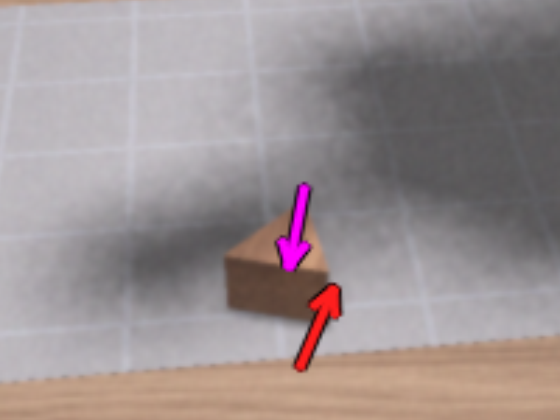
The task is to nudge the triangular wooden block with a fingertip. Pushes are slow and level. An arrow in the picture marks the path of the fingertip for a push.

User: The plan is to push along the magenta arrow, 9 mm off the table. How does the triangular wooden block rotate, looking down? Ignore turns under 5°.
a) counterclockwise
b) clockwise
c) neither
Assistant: b
